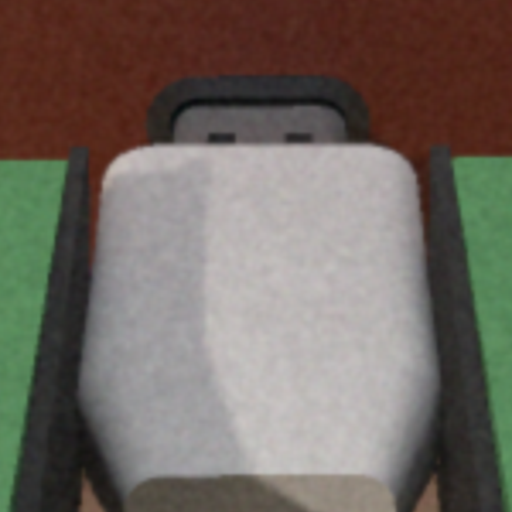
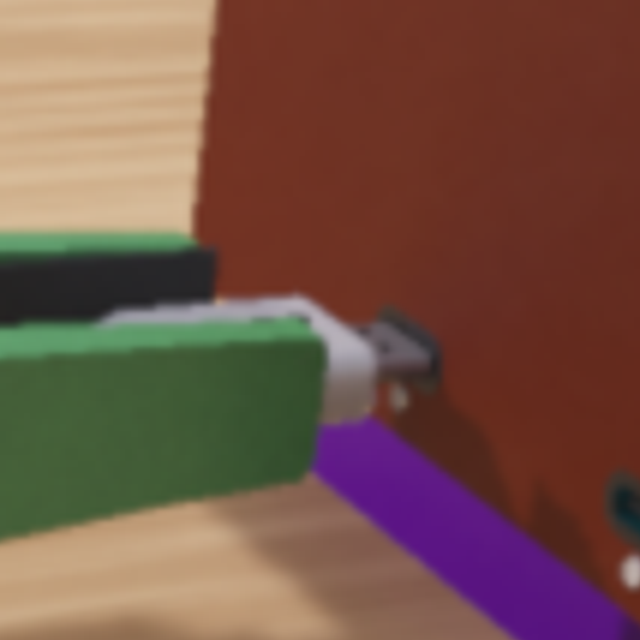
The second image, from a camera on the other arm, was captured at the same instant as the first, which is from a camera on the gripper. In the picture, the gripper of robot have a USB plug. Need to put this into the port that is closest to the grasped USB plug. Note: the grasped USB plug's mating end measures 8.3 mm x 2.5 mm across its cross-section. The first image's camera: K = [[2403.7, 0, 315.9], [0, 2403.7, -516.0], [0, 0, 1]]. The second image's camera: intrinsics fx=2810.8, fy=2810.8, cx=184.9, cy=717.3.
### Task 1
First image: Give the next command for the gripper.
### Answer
It's lined up and straight, so push it straight in.
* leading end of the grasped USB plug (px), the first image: (260, 127)
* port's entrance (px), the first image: (258, 124)
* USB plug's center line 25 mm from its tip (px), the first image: (259, 450)
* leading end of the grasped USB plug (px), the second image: (407, 350)
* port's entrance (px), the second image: (408, 349)
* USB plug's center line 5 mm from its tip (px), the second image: (354, 355)
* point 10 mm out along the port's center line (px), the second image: (302, 359)
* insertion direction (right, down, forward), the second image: [0.89, -0.14, 0.44]
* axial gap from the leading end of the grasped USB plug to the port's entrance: 0 mm
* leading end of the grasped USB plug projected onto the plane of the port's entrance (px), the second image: (408, 350)
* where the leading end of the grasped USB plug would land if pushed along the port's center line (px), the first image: (260, 126)
